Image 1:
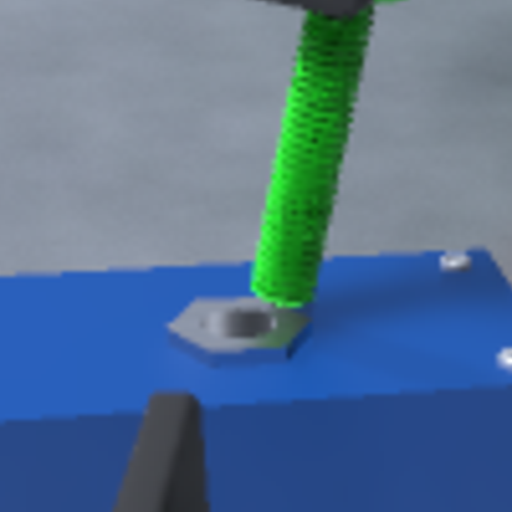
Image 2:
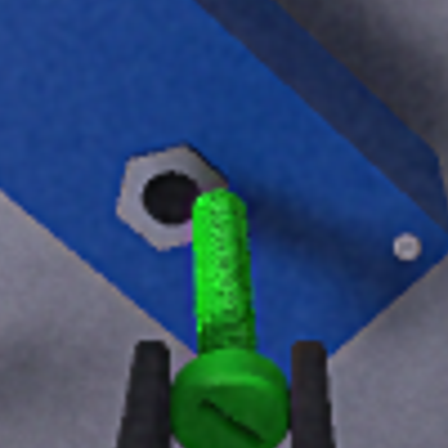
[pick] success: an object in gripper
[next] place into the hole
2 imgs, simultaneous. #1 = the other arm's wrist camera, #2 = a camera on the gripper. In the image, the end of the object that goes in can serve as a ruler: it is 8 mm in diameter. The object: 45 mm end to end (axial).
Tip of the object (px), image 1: (282, 292)
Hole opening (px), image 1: (239, 323)
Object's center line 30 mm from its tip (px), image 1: (329, 60)
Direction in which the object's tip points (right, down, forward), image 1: [-0.21, 0.89, 0.41]
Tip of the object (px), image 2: (219, 211)
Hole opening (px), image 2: (171, 198)
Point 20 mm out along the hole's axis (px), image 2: (163, 260)
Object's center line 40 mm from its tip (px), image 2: (229, 395)
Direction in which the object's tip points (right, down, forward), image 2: [-0.03, -0.59, 0.81]
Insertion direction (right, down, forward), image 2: [0.03, -0.44, 0.90]
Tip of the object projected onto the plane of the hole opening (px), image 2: (219, 205)
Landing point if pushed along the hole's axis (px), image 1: (282, 306)
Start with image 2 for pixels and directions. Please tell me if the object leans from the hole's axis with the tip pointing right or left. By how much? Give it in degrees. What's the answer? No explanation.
Left, 4 degrees
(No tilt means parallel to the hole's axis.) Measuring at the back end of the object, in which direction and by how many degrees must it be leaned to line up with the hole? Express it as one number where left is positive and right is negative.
+4°
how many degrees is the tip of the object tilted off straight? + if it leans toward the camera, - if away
+10°
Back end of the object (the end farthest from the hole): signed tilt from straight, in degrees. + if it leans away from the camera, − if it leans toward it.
10°
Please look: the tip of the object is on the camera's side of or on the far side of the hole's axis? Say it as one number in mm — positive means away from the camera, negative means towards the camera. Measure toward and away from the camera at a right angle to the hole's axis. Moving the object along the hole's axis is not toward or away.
0.4
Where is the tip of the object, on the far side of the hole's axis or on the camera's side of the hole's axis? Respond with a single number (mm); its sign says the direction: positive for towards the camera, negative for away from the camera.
-0.4
